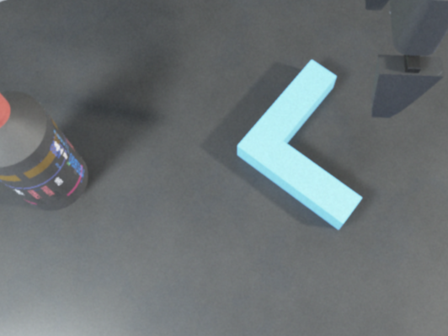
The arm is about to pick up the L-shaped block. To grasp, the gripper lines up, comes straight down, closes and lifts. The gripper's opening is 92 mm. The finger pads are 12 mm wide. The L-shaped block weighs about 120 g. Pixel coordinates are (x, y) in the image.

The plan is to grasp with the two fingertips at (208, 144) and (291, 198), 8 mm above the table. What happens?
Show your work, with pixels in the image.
Way in: a finger hits the L-shaped block at (300, 192).
Answer: A finger hits the L-shaped block on the way in.
